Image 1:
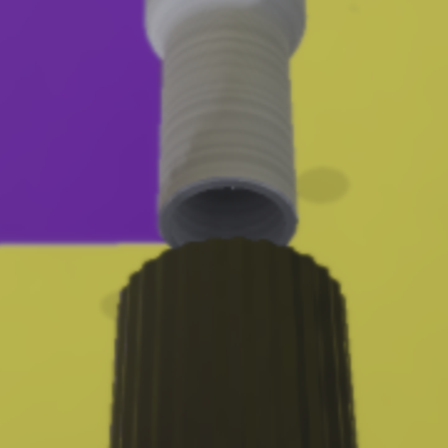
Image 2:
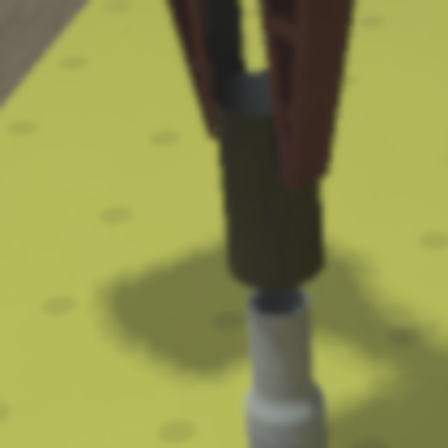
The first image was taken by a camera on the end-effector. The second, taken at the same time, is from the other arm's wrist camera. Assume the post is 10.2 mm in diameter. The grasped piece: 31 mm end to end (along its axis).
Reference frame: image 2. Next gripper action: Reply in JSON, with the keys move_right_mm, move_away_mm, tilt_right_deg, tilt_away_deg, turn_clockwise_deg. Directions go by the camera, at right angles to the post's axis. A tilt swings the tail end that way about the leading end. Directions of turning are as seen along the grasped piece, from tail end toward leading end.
{"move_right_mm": -0.2, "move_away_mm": -0.1, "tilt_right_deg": 0, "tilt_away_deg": 0, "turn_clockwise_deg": 0}
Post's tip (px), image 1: (227, 225)
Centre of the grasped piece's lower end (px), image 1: (231, 309)
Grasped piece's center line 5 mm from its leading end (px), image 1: (232, 376)
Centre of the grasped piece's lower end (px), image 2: (276, 263)
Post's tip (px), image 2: (278, 300)
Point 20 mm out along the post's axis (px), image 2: (270, 193)
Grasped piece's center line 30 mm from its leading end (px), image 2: (265, 96)
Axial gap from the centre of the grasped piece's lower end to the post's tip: 6.9 mm
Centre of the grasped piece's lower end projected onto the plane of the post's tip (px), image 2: (279, 299)
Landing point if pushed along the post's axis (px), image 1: (230, 225)
